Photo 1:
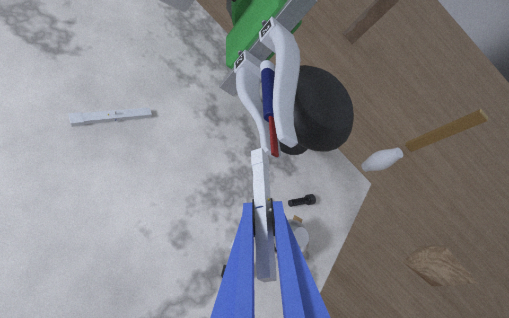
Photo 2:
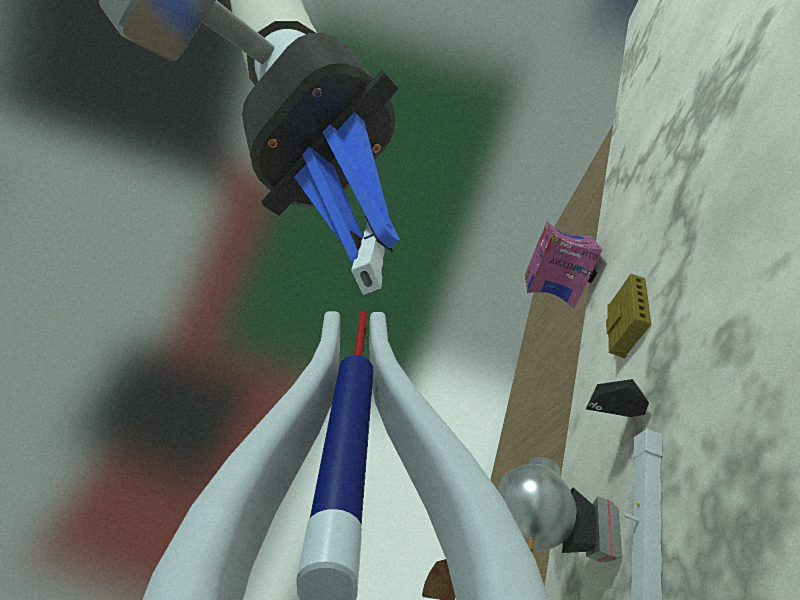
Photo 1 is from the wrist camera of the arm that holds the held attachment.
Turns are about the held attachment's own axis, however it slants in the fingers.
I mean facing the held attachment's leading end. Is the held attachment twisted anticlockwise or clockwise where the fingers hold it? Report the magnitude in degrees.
clockwise, 22°
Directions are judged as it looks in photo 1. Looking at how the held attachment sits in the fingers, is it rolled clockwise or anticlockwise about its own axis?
anticlockwise
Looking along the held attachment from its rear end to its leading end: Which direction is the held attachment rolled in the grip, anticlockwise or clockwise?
anticlockwise
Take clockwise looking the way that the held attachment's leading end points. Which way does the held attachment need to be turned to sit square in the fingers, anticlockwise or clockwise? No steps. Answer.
clockwise
